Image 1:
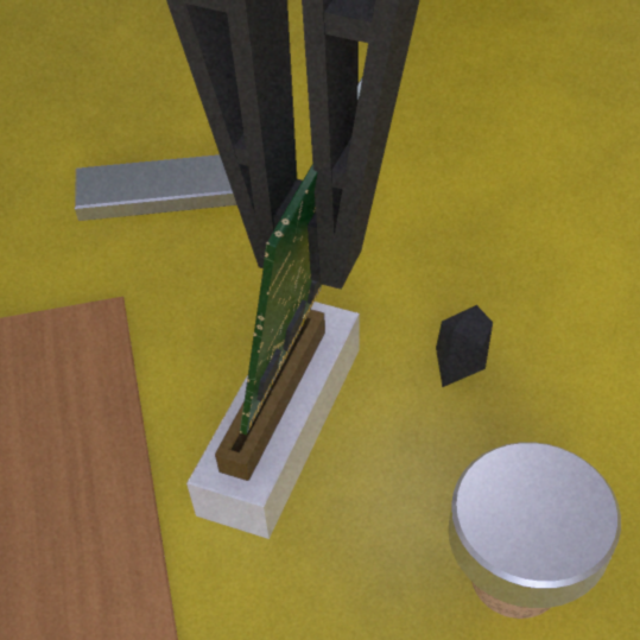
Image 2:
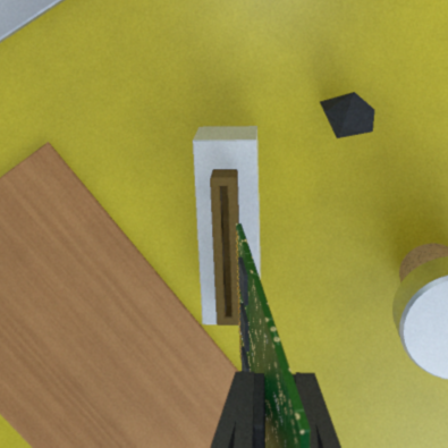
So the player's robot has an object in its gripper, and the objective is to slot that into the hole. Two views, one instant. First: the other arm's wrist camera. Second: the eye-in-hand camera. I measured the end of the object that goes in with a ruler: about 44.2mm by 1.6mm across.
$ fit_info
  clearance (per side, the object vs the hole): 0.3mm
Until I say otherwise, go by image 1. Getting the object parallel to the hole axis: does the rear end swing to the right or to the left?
left
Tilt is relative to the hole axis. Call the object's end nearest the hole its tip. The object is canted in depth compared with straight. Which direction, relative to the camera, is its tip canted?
Away from the camera
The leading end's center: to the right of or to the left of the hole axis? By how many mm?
2.8 mm right
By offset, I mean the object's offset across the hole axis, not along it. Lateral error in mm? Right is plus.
2.8 mm
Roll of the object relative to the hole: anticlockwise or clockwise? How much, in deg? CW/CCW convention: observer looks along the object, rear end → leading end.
0.0°
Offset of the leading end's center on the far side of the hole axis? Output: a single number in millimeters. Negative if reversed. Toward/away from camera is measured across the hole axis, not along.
-5.6
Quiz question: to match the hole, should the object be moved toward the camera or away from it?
Away from it
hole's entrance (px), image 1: (272, 379)
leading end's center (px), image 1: (282, 357)
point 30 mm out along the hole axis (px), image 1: (262, 292)
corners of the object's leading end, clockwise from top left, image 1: (314, 287), (320, 290), (246, 434), (240, 431)
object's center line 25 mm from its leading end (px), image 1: (295, 292)
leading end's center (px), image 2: (240, 292)
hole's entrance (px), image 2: (226, 254)
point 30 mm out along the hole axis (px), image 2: (216, 315)
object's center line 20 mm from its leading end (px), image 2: (253, 342)
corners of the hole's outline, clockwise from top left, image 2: (219, 186), (227, 186), (232, 317), (224, 317)
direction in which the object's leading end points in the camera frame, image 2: [-0.16, -0.30, 0.94]
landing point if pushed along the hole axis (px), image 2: (242, 264)
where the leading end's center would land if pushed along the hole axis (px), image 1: (286, 396)
